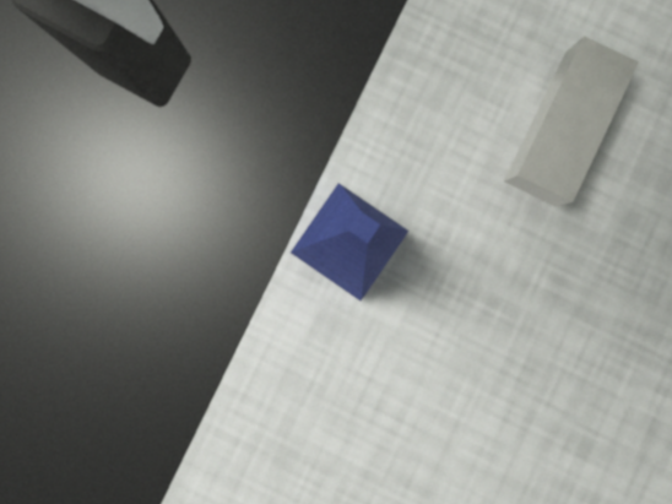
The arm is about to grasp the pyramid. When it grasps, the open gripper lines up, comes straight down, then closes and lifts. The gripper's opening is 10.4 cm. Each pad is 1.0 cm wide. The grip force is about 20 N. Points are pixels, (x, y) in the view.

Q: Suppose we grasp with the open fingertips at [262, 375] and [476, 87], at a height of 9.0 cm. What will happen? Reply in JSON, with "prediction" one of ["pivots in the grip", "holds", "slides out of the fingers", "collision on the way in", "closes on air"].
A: {"prediction": "holds"}
